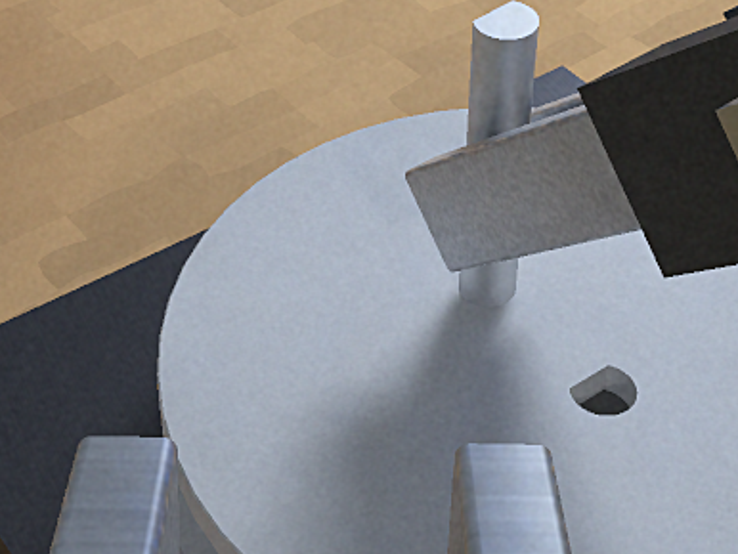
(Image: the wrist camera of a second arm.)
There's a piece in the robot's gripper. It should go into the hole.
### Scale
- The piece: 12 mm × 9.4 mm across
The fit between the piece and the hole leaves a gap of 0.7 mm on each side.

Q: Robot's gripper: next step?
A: Roll the piece 3° clockwise, as seen from its upper end. Move the piece 25.8 mm right and 22.9 mm toward the camera. Then guide it straight in.
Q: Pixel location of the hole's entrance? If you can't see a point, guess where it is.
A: (603, 389)
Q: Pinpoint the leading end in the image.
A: (487, 286)
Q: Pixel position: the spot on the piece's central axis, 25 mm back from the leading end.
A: (493, 197)
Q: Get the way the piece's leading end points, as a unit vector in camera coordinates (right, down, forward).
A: [-0.02, 0.77, 0.64]
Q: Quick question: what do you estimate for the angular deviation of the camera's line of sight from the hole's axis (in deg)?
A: 43
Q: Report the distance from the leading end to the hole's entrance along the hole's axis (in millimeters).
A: 0.3
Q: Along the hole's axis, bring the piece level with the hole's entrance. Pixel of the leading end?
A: (486, 287)
